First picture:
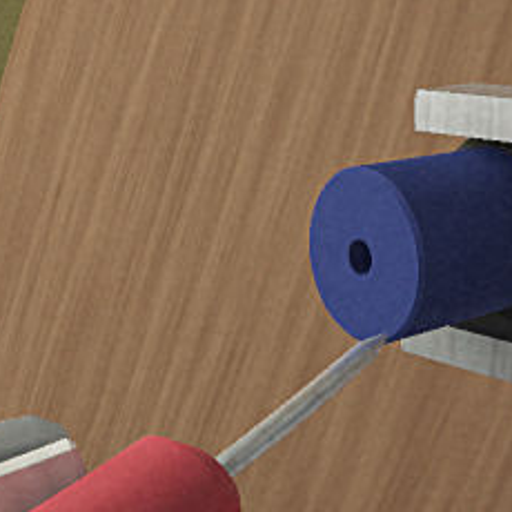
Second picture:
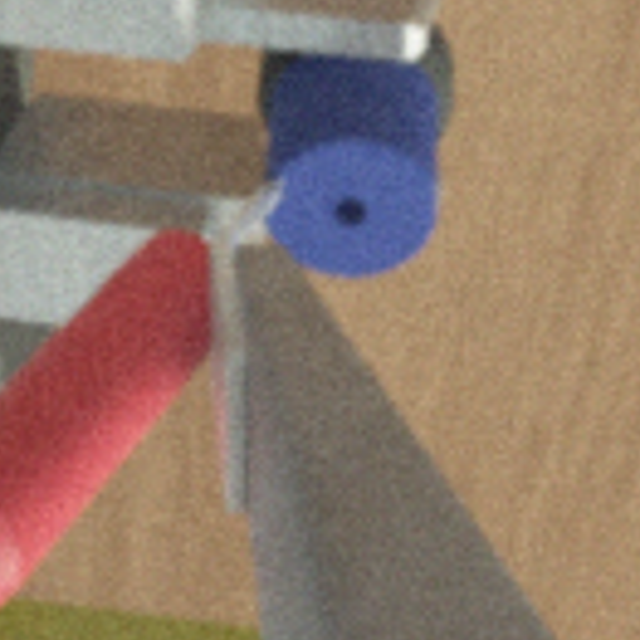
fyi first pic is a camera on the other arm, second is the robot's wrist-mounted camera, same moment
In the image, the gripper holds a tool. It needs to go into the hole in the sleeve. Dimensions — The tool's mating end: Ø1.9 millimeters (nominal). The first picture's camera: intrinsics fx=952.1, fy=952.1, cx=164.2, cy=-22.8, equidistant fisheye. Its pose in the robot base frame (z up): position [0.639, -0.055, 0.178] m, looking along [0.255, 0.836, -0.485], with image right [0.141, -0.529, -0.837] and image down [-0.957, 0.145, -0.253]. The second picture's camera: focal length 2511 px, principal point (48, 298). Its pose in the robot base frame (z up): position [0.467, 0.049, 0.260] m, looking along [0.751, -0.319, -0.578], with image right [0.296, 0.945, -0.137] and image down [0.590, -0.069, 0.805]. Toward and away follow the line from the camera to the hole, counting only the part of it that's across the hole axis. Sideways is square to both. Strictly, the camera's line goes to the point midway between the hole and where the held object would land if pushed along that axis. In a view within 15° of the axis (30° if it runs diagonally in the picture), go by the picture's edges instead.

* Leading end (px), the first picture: (386, 333)
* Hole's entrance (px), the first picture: (359, 257)
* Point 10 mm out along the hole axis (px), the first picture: (260, 276)
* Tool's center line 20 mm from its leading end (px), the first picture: (218, 473)
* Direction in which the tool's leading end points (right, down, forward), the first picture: [0.70, -0.23, 0.67]
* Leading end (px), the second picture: (281, 179)
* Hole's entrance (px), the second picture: (349, 212)
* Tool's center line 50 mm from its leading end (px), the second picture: (46, 441)
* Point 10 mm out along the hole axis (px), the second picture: (345, 282)
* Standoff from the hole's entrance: 1 mm
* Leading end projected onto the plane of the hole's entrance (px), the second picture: (282, 169)
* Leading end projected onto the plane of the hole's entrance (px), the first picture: (400, 329)
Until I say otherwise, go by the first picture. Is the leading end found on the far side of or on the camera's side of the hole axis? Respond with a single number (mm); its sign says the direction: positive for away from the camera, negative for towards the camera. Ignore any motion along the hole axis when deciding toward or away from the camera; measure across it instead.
-3
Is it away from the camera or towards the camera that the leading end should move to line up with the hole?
Away
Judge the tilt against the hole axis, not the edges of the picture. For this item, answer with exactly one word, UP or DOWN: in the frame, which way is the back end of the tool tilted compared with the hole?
DOWN
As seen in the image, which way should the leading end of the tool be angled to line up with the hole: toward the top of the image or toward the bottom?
bottom
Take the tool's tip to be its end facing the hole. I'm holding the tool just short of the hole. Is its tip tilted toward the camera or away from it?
Away from the camera.
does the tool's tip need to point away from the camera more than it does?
no
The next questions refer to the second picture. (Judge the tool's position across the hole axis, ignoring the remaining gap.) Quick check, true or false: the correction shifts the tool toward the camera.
False
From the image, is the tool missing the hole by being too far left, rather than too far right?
Yes
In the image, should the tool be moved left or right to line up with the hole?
Right
